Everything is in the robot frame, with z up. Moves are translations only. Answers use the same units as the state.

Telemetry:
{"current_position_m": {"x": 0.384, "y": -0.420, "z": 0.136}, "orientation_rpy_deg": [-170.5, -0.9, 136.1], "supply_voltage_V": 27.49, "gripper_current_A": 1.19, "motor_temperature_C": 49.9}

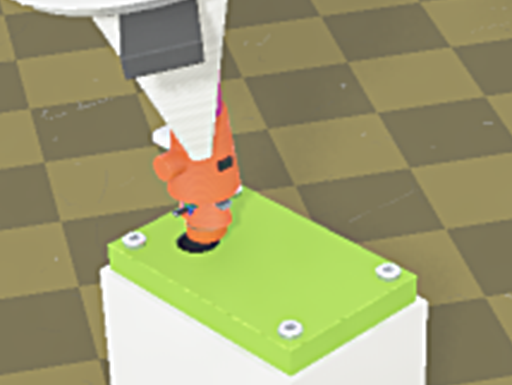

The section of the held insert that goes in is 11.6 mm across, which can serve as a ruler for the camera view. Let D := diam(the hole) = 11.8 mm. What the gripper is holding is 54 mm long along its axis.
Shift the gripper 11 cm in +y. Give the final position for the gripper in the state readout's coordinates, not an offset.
{"x": 0.384, "y": -0.310, "z": 0.136}

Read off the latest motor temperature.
49.9 C
